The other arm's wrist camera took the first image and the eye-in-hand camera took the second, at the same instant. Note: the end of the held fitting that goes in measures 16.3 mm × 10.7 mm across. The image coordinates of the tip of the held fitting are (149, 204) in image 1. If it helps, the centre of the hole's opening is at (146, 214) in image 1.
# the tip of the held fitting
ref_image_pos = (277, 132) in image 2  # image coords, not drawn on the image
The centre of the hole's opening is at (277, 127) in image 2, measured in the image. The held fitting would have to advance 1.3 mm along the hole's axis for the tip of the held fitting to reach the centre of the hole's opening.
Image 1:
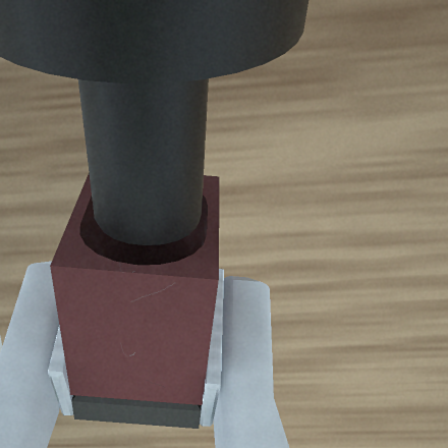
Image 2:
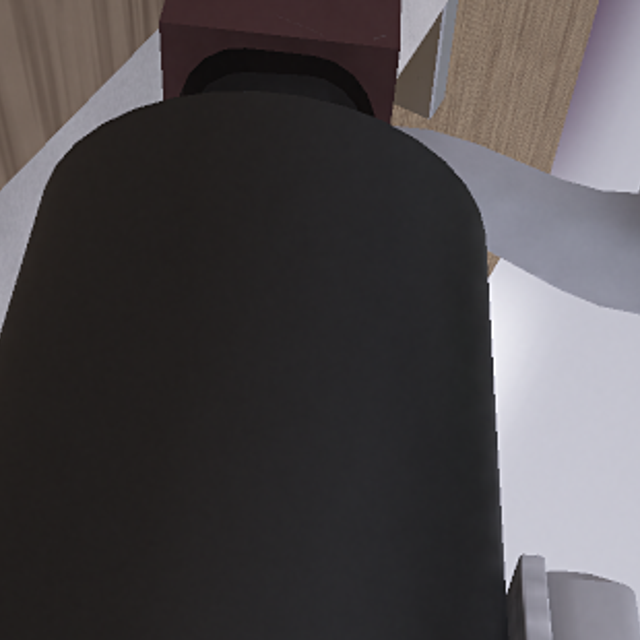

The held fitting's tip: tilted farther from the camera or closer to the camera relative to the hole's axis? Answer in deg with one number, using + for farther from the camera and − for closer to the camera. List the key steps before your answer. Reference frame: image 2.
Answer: If it were straight, the held fitting would be seen about 28° from end-on
It's seen about 30° from end-on
Its rear end leans 30 - 28 = 2° farther from the camera, so its tip points closer to the camera
So: -2

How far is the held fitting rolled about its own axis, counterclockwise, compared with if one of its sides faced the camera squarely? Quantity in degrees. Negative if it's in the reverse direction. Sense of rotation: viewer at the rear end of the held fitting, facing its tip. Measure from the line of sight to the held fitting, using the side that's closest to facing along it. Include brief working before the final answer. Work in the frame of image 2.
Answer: Across its tip, its midline runs from (195, 128) to (359, 136)
Square to the camera, that would run from (195, 116) to (358, 147)
So it's rolled about 8° counterclockwise
So: 8

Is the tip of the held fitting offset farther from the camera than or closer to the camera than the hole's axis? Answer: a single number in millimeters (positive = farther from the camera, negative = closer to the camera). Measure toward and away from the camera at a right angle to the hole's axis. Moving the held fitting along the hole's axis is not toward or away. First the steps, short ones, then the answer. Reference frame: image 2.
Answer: Image 2: tip at (277, 132), hole at (277, 127)
Image 1: tip at (149, 204), hole at (146, 214)
Let g be the gap along the axis, d the offset away from image 2's camera, and s the offset to the right in image 2
s ≈ 0.1 mm
In image 2 it looks 0.3 mm out along the axis: 0.46 g + 0.89 d = 0.3
In image 1 it looks 1.1 mm out along the axis: 0.87 g + 0.1 d - 0.48 s = 1.1
Solving: g = 1.4 mm, d = -0.4 mm
So: -0.4

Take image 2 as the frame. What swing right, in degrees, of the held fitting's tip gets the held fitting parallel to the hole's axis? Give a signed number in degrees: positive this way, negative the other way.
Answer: 1
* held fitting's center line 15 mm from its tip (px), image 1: (144, 37)
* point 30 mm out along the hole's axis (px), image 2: (248, 330)
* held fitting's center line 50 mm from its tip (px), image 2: (228, 546)
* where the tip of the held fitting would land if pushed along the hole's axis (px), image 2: (278, 124)
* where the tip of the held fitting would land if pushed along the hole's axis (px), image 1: (149, 215)
